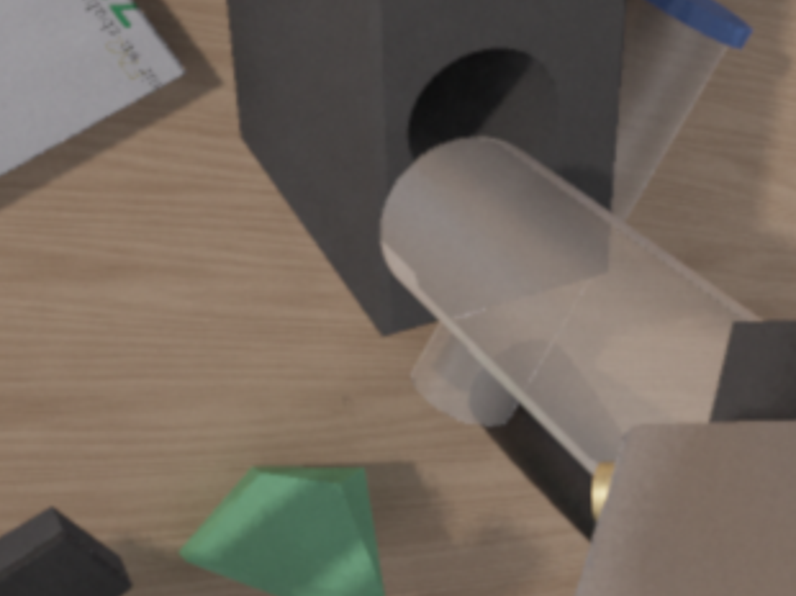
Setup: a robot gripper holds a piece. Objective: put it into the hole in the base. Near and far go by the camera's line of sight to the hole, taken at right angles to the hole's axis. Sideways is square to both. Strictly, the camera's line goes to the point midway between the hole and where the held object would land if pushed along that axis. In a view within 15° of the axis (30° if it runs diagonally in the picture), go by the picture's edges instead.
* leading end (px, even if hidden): [466, 218]
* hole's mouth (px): [485, 120]
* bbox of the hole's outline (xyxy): [407, 47, 558, 188]
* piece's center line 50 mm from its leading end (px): [615, 343]
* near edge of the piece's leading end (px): [416, 167]
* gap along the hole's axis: 25.8 mm
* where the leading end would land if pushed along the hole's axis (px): [402, 143]
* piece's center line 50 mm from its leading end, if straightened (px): [619, 396]

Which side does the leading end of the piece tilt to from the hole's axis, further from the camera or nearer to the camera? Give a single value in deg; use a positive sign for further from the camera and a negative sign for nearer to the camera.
9

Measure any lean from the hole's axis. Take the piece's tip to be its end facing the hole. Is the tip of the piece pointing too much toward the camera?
No

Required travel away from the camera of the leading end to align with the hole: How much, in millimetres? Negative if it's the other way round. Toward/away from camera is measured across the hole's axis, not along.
7.4

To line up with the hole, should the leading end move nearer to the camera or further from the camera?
further
